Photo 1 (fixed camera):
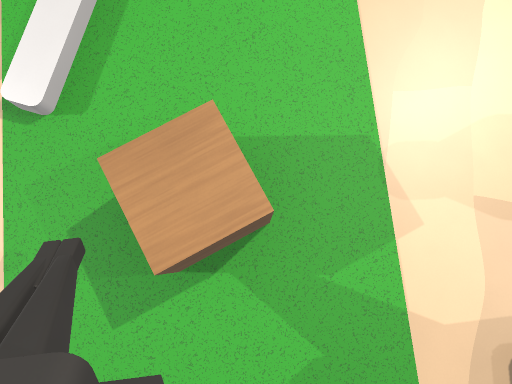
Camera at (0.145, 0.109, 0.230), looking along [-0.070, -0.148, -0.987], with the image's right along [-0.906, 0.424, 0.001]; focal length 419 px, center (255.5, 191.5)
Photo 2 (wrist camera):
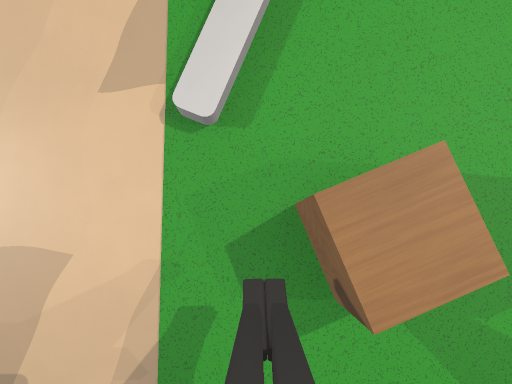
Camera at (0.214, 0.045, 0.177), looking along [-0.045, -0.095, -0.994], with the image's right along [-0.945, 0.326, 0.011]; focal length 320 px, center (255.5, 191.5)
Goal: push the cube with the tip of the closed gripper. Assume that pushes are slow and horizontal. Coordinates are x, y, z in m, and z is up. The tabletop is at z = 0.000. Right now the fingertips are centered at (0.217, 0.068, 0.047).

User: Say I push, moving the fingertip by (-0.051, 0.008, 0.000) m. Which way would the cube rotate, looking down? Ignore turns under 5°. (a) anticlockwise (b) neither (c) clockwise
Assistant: a

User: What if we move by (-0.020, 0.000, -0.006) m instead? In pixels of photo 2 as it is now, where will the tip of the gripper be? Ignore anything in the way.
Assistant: (309, 266)

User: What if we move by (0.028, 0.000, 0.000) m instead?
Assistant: (196, 308)

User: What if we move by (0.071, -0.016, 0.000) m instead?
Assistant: (79, 305)
